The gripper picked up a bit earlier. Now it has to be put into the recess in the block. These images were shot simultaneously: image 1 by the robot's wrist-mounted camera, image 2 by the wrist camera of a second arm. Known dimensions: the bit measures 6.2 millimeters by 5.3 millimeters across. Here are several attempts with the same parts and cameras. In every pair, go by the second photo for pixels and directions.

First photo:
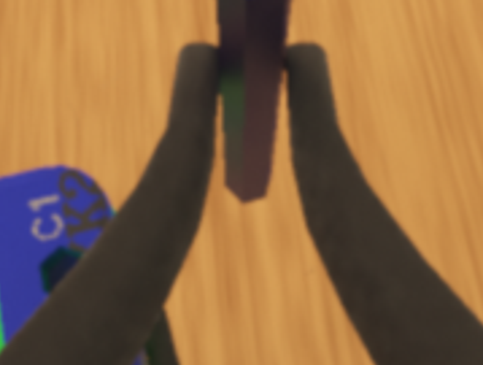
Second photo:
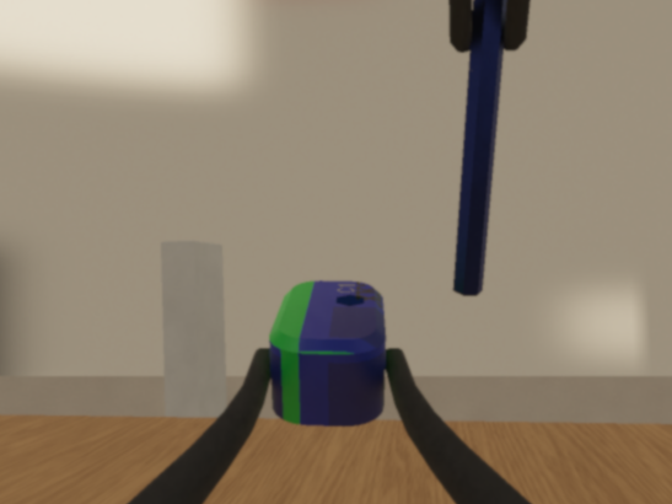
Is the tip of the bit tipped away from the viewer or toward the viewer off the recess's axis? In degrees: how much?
0.1° toward

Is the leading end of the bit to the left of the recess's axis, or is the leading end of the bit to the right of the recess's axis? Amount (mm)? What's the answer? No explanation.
23.7 mm right

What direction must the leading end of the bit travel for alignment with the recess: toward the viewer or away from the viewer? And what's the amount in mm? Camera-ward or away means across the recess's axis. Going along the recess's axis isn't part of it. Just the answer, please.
7.4 mm toward
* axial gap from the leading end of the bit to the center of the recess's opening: 0.2 mm

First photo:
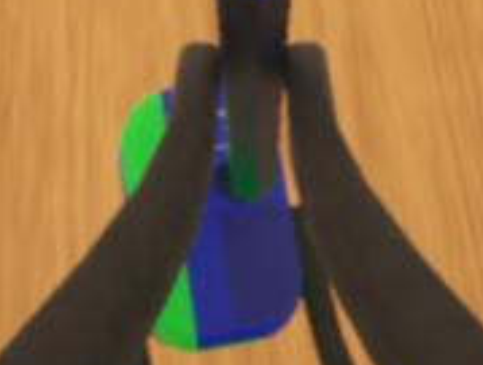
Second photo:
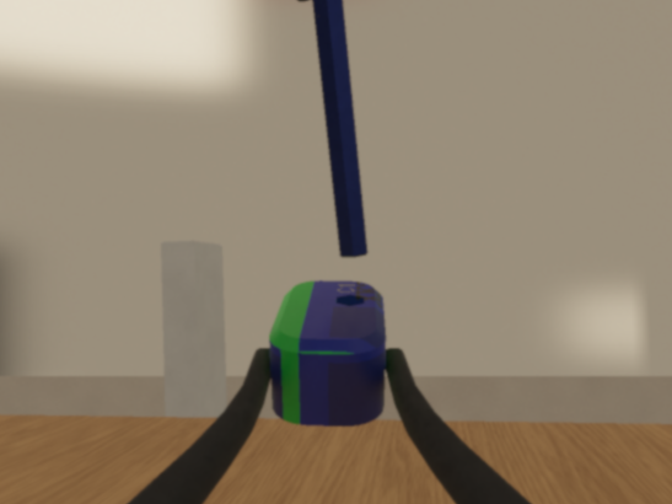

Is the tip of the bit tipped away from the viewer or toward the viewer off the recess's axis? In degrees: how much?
6.1° toward

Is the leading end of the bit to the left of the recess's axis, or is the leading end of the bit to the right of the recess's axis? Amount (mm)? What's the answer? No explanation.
0.7 mm right

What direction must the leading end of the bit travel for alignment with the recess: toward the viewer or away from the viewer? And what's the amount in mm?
1.3 mm away

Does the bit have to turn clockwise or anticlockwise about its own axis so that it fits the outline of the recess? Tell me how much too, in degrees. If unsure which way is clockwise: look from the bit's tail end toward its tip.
0.2° clockwise
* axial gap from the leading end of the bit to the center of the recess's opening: 9.9 mm

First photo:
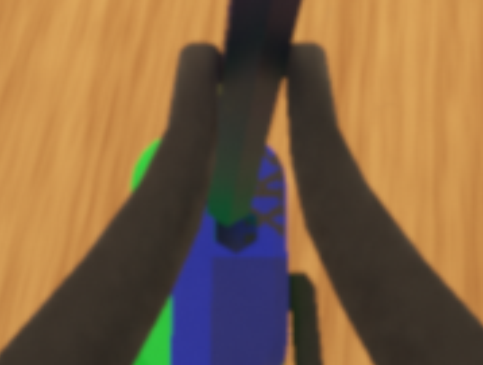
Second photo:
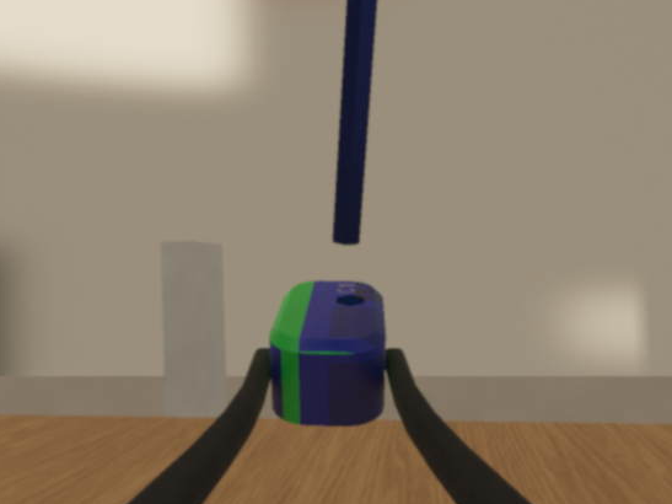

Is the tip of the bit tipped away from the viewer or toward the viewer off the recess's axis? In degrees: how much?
0.8° toward

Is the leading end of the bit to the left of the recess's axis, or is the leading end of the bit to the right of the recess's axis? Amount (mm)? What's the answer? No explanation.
0.9 mm left

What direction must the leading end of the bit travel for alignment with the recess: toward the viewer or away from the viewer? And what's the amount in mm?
0.8 mm toward

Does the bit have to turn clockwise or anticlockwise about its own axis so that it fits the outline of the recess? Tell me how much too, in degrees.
0.0°
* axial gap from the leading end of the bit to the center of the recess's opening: 12.0 mm

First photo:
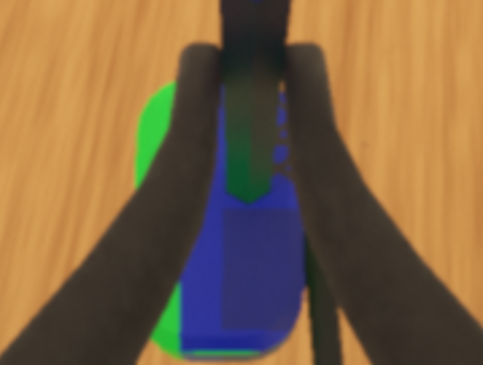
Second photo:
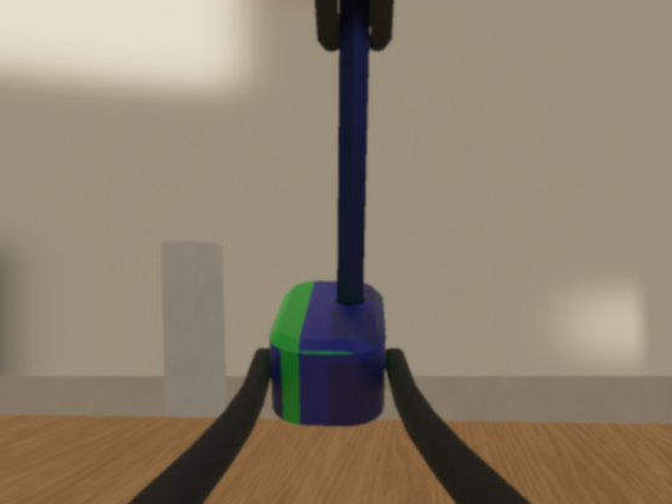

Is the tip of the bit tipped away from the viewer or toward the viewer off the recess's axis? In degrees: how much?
0.2° toward

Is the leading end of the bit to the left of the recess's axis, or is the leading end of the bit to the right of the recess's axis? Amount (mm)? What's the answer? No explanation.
0.0 mm

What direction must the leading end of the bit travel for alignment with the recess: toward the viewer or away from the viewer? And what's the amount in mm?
0.1 mm away

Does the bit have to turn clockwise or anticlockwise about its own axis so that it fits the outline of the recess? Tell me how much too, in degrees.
0.0°
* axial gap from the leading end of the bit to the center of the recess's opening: 0.2 mm

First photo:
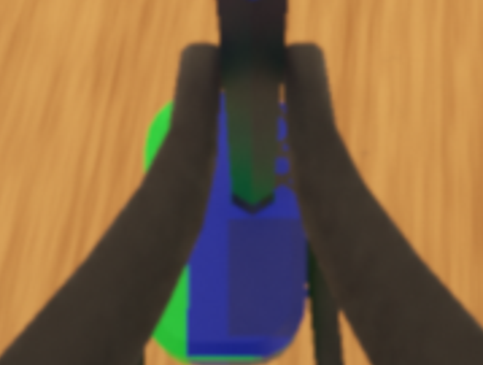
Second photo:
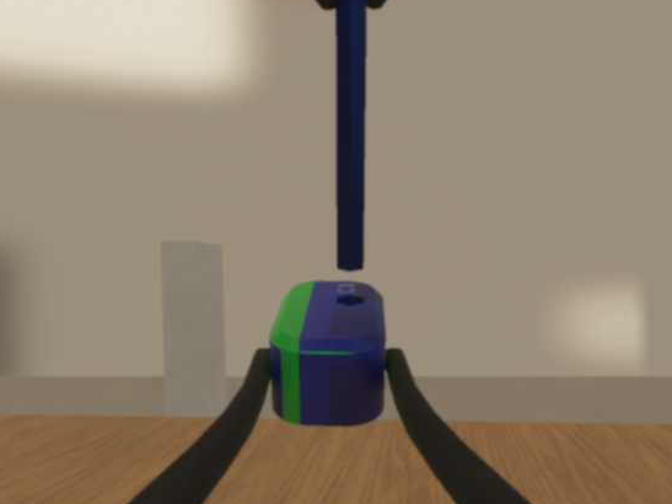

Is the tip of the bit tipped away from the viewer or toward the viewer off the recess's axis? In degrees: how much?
0.0°

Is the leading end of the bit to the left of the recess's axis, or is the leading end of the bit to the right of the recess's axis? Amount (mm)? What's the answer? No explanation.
0.0 mm

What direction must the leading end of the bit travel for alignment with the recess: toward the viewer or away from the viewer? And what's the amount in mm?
0.0 mm

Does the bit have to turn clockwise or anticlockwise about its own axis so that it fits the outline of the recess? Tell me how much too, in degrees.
0.0°
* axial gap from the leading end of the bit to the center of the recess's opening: 6.9 mm
